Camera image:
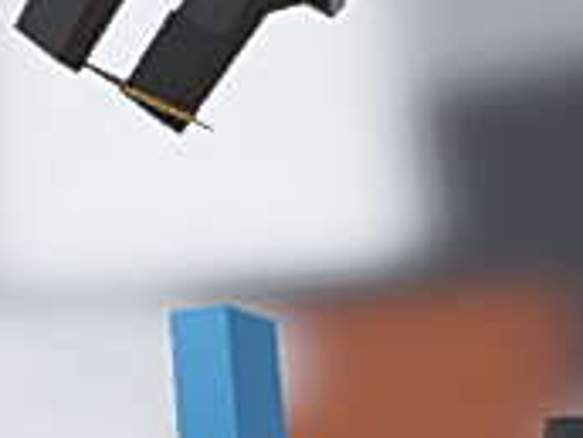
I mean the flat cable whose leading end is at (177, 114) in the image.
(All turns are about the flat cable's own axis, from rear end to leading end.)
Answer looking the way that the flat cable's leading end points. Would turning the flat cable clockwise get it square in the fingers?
no
